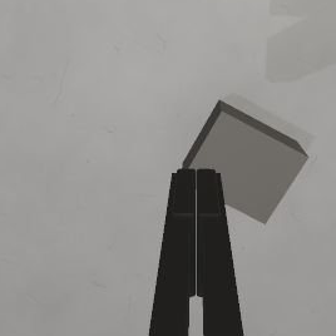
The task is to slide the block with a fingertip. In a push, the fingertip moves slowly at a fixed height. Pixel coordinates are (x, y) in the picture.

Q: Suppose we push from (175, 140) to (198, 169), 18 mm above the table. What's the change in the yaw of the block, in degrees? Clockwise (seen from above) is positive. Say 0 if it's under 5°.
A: -24
